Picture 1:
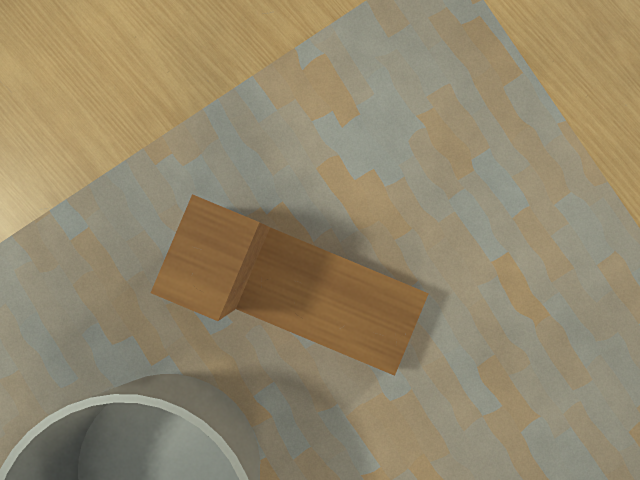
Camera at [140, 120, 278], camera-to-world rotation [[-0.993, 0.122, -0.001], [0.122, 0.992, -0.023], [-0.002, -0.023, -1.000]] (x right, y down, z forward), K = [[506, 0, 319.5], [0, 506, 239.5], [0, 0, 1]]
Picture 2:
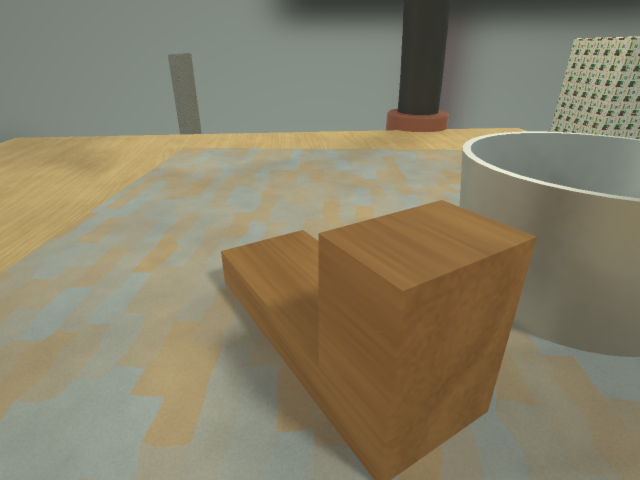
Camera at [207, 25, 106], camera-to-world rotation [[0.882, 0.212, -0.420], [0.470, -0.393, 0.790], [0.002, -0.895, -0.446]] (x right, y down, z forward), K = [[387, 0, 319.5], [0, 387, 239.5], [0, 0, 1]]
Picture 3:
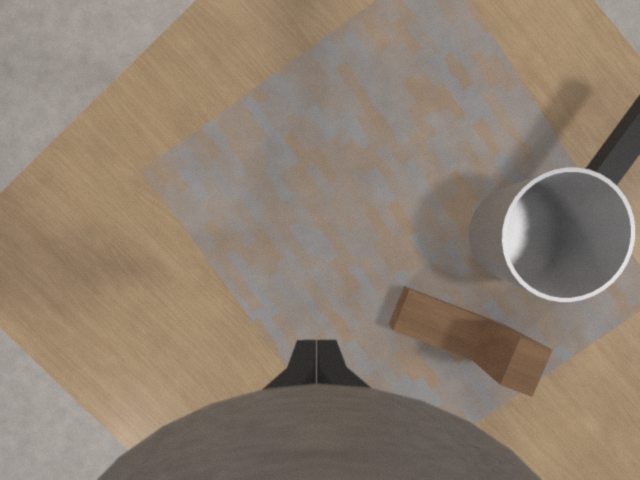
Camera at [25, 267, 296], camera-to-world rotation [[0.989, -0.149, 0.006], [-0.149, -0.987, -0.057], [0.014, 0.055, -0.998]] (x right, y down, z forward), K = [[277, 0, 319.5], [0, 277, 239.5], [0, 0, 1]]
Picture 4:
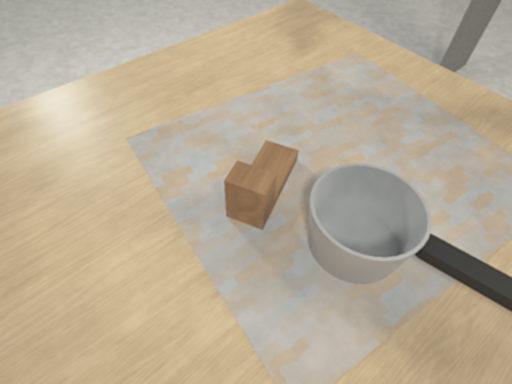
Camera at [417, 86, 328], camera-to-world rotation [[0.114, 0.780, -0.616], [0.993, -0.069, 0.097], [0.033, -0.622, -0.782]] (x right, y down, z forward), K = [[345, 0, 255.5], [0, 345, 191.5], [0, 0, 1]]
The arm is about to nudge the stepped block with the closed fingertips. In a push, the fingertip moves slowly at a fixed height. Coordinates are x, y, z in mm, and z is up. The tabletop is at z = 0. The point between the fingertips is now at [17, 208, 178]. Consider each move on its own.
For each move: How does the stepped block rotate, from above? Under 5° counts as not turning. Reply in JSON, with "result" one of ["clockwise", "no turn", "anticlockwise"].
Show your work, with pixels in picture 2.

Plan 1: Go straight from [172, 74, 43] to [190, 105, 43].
Center of mass: [356, 313]
Path: [280, 381] to [408, 322]
Looking along the push, its line passes 33 mm right of the center of mass.
Pushing on the right turns it counterclockwise.
Answer: {"result": "anticlockwise"}

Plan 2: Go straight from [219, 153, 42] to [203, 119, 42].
Center of mass: [356, 313]
Path: [541, 268] to [469, 311]
Looking along the push, its line passes 37 mm left of the center of mass.
Pushing on the left turns it clockwise.
Answer: {"result": "clockwise"}

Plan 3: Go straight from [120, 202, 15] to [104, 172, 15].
Center of mass: [356, 313]
Path: [331, 229] to [277, 243]
Looking along the push, its line passes 75 mm right of the center of mass.
Pushing on the right turns it counterclockwise.
Answer: {"result": "anticlockwise"}

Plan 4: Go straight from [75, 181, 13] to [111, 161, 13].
Center of mass: [356, 313]
Path: [244, 229] to [277, 260]
The line of the push goes through the center of mass.
That leaves almost no lever to turn it.
Answer: {"result": "no turn"}
